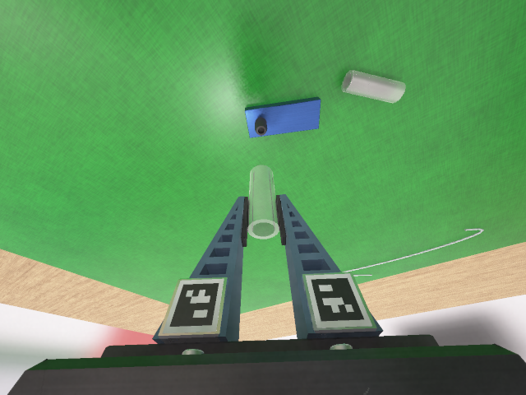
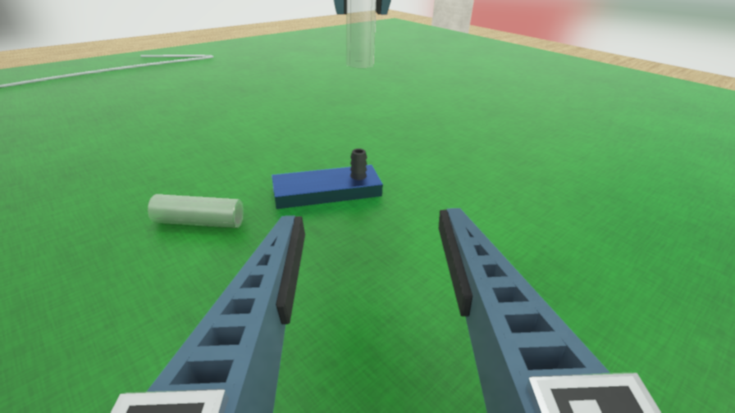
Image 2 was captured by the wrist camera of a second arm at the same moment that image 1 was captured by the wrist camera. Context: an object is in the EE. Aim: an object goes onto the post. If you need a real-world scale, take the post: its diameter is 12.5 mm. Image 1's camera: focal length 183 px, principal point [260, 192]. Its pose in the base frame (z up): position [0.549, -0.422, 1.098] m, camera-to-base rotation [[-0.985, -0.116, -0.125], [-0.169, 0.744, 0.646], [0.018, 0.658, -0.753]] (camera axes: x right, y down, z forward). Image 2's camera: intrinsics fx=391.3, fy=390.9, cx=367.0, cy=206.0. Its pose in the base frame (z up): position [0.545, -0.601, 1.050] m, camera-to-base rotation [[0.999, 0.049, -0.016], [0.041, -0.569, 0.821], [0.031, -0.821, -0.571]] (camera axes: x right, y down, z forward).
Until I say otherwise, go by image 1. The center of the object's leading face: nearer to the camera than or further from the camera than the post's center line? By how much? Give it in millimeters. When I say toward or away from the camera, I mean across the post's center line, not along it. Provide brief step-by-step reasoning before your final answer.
Image 1: leading end at [261, 174], post at [261, 130]
Image 2: leading end at [359, 64], post at [358, 151]
Let g be the gap along the axis, d the offset away from image 1's camera, and s the offset to the right in image 1
s ≈ -1.4 mm
In image 1 it looks 32.3 mm out along the axis: 0.38 g + 0.92 d + 0.01 s = 32.3
In image 2 it looks 55.7 mm out along the axis: 0.89 g + 0.45 d - 0.07 s = 55.7
Solving: g = 56.5 mm, d = 11.8 mm
=> 11.8 mm further
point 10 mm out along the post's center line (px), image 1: [261, 135]
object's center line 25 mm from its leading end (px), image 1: [262, 195]
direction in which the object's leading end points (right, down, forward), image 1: [-0.02, -0.66, 0.75]
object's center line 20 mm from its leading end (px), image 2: [360, 31]
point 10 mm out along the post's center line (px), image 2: [359, 138]
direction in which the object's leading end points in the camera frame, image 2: [-0.03, 0.82, 0.57]
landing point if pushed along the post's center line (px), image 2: [358, 144]
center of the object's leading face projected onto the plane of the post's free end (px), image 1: [260, 142]

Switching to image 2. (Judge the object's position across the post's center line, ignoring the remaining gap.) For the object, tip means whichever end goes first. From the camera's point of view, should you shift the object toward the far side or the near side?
The near side

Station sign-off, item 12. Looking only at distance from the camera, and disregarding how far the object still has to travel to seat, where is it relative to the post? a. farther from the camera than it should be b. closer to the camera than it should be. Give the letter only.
a
